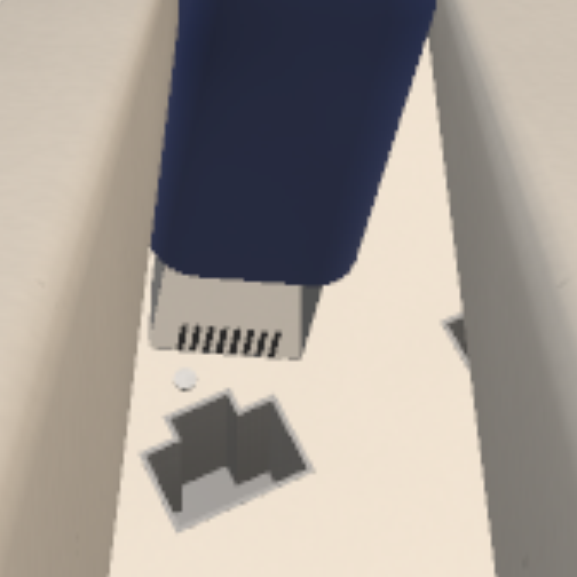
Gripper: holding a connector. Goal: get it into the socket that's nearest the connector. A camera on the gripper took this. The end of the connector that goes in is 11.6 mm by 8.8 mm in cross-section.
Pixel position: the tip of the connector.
(225, 319)
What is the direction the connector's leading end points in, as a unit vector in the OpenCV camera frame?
[-0.16, 0.65, 0.74]
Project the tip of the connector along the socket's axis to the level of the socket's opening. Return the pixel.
(224, 455)
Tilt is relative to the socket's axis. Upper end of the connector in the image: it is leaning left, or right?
right
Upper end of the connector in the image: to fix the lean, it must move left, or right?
left
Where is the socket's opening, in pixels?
(226, 462)
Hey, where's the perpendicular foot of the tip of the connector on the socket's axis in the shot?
(228, 326)
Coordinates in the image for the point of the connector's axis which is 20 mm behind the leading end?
(262, 166)
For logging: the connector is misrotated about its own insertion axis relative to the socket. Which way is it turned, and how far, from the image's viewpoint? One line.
clockwise 26 degrees
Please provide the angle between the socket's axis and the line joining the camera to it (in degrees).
24 deg
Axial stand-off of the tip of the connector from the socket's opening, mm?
24.7 mm
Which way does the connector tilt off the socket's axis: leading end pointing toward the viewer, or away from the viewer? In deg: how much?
toward, 4 deg
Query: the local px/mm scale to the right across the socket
11.7
